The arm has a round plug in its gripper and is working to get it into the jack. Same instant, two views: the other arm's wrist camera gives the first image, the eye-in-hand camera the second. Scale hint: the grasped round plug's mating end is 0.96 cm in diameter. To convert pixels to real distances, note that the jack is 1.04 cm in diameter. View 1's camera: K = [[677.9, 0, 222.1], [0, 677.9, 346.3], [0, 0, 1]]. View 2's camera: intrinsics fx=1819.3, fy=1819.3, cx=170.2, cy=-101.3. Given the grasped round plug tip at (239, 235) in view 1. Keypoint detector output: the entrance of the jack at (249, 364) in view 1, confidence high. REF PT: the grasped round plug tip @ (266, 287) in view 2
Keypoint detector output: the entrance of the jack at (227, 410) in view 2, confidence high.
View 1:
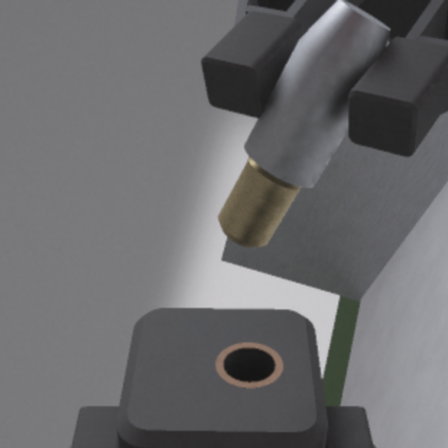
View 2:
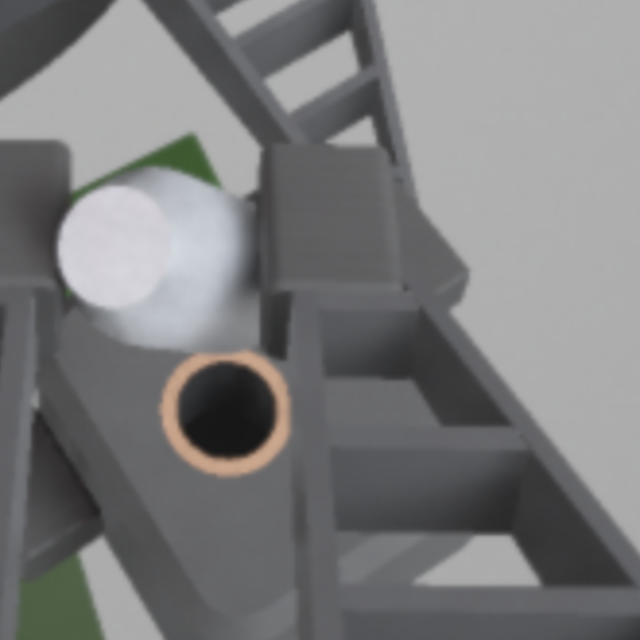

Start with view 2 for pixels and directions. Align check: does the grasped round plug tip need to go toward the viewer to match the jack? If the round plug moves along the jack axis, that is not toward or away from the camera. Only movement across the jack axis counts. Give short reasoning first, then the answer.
View 2: tip at (266, 287), jack at (227, 410)
View 1: tip at (239, 235), jack at (249, 364)
Let g be the gap along the axis, d the offset away from view 2's camera, and s the offset to the right in view 2
s ≈ 2.4 mm
In view 2 it looks 10.8 mm out along the axis: 0.34 g + 0.94 d - 0.02 s = 10.8
In view 1 it looks 21.9 mm out along the axis: 0.74 g - 0.53 d + 0.41 s = 21.9
Solving: g = 29.0 mm, d = 1.0 mm
So: yes
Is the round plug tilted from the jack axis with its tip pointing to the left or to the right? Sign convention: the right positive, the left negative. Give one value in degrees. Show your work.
Tip at (266, 287)
30 mm back along its center line: (154, 257)
If it were straight, that would be at (287, 125)
The difference has a component of 116.0 px to the left
At about 13.39 px/mm, that's 116.0 / 13.39 = 8.7 mm
Its back end leans asin(8.7 / 30) = 17° that way, so its tip points to the right
So: 17
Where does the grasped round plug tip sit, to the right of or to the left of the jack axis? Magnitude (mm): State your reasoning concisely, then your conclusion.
Tip at (266, 287), jack at (227, 410)
Gap along the axis ≈ 28.9 mm
Pushed straight in, it lands at (251, 403)
Its miss has a component of 23.3 px to the right
Scale that way ≈ 9.86 px/mm
Offset = 23.3 / 9.86 = 2.4 mm
So: right, 2.4 mm
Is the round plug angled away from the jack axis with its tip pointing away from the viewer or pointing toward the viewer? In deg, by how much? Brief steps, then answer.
Tip at (266, 287)
30 mm back along its center line: (154, 257)
If it were straight, that would be at (287, 125)
The difference has a component of 127.9 px toward the viewer
At about 12.11 px/mm, that's 127.9 / 12.11 = 10.6 mm
Its back end leans asin(10.6 / 30) = 21° that way, so its tip points away from the viewer
So: away, 21°
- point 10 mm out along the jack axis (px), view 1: (250, 325)
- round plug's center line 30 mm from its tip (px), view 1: (333, 70)
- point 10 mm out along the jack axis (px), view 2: (230, 373)
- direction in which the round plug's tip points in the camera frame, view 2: [0.32, 0.27, 0.91]
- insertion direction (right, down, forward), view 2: [-0.01, 0.58, 0.81]
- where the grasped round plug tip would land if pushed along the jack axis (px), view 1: (236, 362)
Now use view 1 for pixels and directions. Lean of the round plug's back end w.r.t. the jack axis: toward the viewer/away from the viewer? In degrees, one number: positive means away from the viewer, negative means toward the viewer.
6
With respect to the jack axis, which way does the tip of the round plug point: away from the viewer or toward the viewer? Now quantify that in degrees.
toward, 6°
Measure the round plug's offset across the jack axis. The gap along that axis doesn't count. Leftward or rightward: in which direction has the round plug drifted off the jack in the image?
Leftward
